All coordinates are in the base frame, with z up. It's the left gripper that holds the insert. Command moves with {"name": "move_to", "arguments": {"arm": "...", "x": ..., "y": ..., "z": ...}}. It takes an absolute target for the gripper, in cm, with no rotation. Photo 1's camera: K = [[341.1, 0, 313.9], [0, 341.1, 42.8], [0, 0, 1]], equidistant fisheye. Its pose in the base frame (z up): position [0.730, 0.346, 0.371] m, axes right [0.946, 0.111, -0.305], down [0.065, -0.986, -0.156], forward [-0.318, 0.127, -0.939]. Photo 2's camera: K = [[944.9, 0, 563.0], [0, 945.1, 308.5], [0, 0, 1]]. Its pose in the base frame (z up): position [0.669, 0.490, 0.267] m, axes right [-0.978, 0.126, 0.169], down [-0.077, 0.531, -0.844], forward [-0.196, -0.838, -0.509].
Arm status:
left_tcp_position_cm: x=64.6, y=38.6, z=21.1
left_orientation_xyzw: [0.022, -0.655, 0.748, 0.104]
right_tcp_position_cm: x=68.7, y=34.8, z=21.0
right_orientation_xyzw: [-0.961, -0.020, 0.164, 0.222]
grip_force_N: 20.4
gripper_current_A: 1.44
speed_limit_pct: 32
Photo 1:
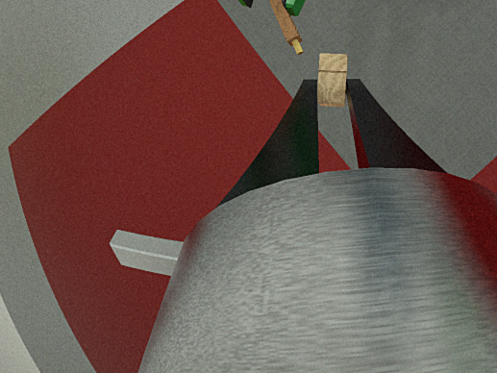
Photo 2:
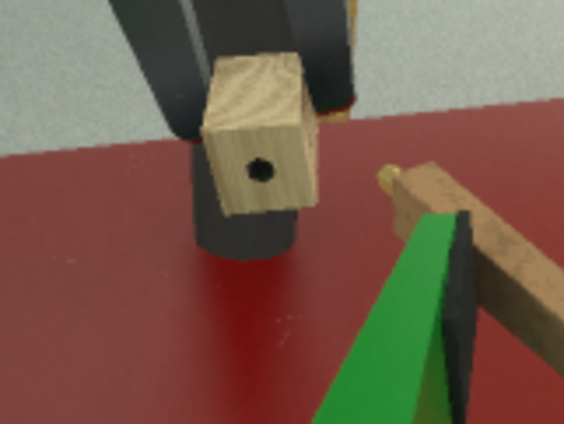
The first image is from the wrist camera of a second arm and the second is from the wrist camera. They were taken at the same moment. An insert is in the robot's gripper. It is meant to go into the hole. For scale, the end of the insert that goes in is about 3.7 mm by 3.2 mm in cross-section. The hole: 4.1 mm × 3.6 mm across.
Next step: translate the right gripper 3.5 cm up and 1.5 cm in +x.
{"name": "move_to", "arguments": {"arm": "right", "x": 70.2, "y": 34.8, "z": 24.5}}
